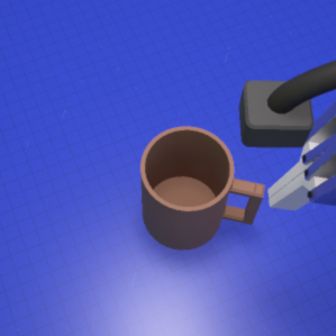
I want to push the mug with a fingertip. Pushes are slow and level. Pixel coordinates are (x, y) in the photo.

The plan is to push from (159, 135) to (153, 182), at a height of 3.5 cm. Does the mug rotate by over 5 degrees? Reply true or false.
true

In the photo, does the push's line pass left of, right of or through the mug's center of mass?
Left of it

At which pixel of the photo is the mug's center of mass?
(191, 195)
